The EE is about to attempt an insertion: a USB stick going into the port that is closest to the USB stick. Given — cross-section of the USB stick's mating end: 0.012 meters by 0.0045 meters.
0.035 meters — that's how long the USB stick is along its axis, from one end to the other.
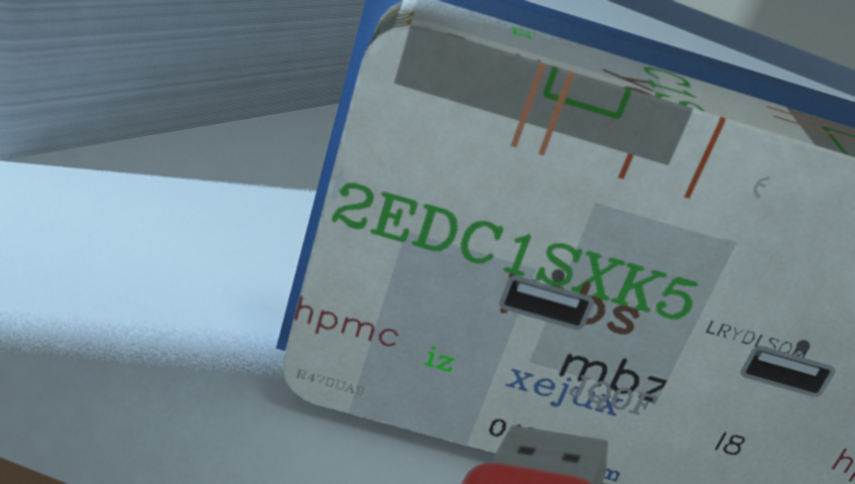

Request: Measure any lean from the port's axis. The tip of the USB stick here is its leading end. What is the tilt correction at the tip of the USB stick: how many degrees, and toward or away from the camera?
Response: 12° toward the camera
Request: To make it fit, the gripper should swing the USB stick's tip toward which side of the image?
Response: Left
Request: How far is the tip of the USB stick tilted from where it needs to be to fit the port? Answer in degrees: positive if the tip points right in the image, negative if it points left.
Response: +14°
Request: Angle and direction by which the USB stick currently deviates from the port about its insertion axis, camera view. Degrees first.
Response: 19° counterclockwise
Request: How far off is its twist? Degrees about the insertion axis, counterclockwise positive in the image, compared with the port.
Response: +19
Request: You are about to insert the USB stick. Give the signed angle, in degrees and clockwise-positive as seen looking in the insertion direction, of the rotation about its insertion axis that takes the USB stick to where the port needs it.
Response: +19°
